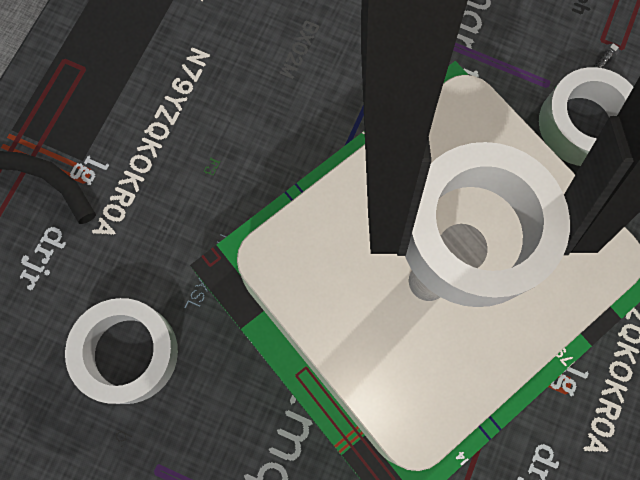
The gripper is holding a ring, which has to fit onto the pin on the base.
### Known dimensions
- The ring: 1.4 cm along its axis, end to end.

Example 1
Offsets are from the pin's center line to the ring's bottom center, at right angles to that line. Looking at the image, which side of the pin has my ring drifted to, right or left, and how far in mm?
Right, 1 mm
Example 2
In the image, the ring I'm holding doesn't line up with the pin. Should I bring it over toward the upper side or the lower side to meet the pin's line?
lower
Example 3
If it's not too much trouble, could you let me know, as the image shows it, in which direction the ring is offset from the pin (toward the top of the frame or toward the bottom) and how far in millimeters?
Toward the top of the frame, 2 mm
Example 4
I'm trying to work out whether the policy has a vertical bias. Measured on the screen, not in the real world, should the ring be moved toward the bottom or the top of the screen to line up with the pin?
Bottom
